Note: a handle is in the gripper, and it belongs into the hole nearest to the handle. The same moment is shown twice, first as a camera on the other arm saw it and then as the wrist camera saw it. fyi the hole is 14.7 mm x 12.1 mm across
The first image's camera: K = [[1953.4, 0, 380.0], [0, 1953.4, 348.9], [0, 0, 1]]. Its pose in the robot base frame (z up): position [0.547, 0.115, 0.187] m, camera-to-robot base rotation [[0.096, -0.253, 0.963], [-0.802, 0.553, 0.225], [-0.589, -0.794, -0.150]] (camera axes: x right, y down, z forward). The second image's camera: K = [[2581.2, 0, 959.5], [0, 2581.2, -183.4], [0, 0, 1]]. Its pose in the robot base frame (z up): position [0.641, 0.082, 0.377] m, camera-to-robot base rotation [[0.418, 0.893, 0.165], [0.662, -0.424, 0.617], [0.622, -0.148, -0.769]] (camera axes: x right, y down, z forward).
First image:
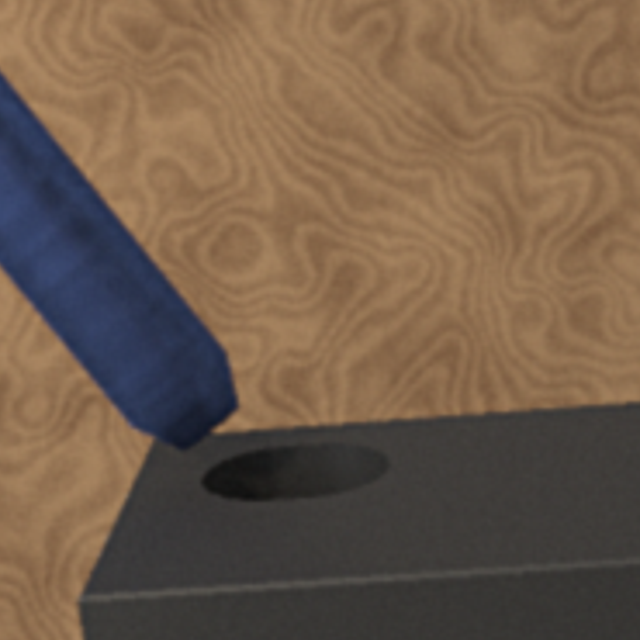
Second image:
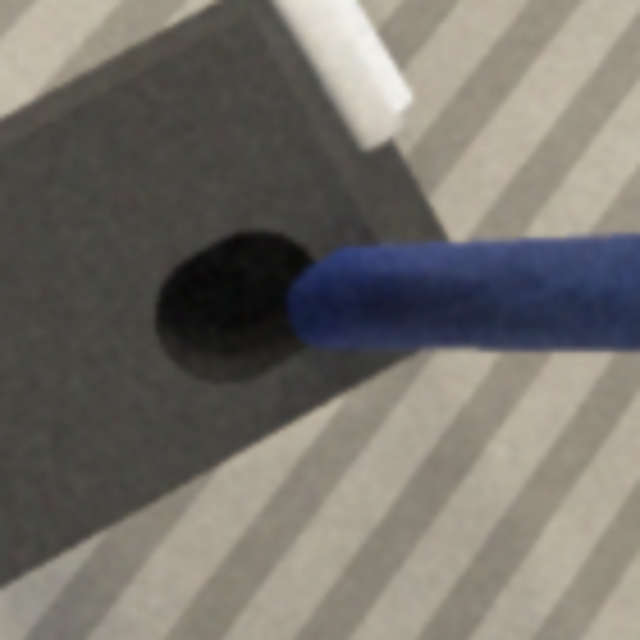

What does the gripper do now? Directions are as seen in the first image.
Tilt the handle's rear end 32° right and 11° toward the camera, pivoting on its leading end. Roll it 3° counterclockwise, as seen from its rear end. Move the handle 6.1 mm right and 2.9 mm toward the camera. Then guide it straight in.
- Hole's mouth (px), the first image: x=295, y=471
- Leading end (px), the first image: x=211, y=429
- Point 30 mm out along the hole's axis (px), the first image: x=252, y=87
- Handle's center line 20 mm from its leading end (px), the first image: x=48, y=228
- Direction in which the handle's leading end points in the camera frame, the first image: [0.62, 0.78, 0.12]
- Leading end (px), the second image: x=317, y=297
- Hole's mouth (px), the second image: x=241, y=307
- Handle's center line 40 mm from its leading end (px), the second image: x=572, y=293
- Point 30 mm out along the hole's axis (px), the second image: x=200, y=405
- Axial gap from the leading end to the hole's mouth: 3.3 mm
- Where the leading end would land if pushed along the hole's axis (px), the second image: x=320, y=288
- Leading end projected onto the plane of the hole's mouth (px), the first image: x=216, y=468

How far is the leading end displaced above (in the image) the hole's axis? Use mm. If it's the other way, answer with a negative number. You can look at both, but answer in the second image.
1.3

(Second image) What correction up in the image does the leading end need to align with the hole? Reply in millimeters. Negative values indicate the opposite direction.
-1.3
